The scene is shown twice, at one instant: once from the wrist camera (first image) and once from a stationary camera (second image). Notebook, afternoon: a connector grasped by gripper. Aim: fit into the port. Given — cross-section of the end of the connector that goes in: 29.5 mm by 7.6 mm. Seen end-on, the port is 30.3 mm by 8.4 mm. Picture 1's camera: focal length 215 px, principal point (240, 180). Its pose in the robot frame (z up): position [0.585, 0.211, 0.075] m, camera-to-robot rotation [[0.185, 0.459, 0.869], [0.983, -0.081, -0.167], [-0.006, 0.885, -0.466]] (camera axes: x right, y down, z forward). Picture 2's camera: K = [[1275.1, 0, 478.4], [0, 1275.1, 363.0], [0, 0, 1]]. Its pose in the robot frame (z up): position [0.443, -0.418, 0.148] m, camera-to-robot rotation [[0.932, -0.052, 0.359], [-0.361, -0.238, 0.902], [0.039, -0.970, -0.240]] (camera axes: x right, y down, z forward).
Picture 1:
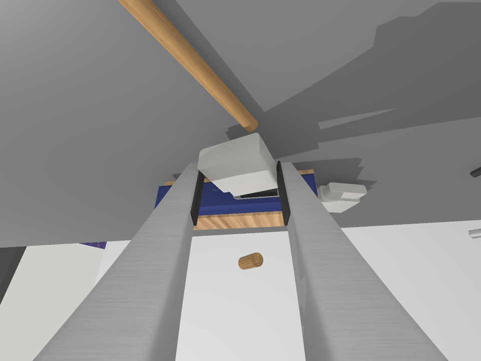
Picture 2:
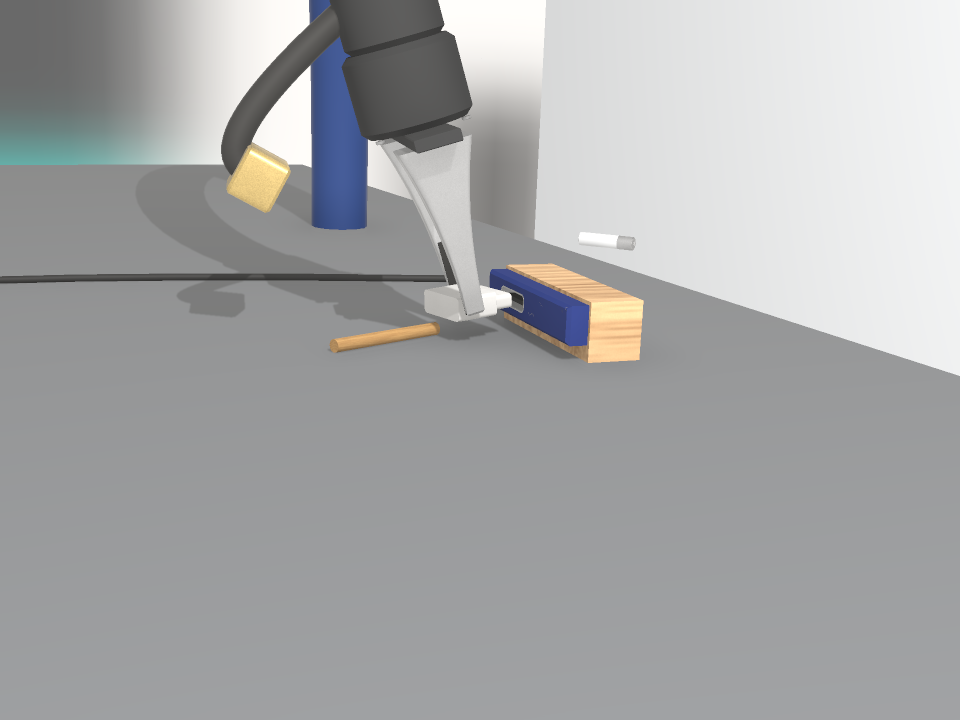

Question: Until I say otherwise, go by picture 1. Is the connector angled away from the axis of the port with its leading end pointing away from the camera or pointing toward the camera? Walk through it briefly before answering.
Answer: Leading end at (255, 186)
30 mm back along its center line: (231, 157)
If it were straight, that would be at (247, 158)
The difference has a component of 6.3 px away from the camera
At about 1.77 px/mm, that's 6.3 / 1.77 = 3.6 mm
Its rear end leans asin(3.6 / 30) = 7° that way, so its leading end points toward the camera
So: toward
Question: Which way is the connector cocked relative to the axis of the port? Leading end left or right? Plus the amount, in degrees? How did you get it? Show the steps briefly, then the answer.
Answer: Leading end at (255, 186)
30 mm back along its center line: (231, 157)
If it were straight, that would be at (247, 158)
The difference has a component of 15.3 px left
At about 2.16 px/mm, that's 15.3 / 2.16 = 7.1 mm
Its rear end leans asin(7.1 / 30) = 14° that way, so its leading end points right
So: right, 14°
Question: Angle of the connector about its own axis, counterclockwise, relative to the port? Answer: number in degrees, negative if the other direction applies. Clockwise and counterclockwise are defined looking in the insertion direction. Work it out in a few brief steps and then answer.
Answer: Across its leading end, its midline runs from (233, 191) to (280, 181)
Matched to the port, that would run from (233, 191) to (280, 181)
So it's rolled about 0°
So: 0
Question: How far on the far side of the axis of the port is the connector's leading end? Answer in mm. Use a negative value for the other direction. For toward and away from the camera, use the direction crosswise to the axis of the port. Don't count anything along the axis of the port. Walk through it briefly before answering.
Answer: Picture 1: leading end at (255, 186), port at (257, 190)
Picture 2: leading end at (495, 295), port at (512, 299)
Let g be the gap along the axis, d the offset away from picture 1's camera, and s the offset to the right in picture 1
s ≈ -0.5 mm
In picture 1 it looks 2.5 mm out along the axis: 0.43 g + 0.9 d = 2.5
In picture 2 it looks 9.0 mm out along the axis: 0.92 g + 0.39 s = 9.0
Solving: g = 10.0 mm, d = -2.0 mm
So: -2.0
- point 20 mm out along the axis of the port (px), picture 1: (253, 175)
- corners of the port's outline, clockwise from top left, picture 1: (234, 186), (281, 182), (283, 195), (233, 198)
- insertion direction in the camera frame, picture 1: [0.19, 0.46, 0.87]
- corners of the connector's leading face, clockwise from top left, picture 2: (478, 284), (511, 293), (512, 307), (478, 298)
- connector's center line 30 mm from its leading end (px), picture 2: (448, 304)
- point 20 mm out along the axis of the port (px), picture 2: (477, 300)
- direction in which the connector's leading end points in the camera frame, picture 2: [0.81, -0.17, 0.56]
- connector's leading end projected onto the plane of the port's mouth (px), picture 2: (512, 295)
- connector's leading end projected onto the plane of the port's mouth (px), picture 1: (257, 193)
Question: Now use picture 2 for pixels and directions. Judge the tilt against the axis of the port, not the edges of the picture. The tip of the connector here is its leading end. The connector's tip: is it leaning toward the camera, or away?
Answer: away
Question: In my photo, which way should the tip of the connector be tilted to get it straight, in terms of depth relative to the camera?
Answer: Toward the camera
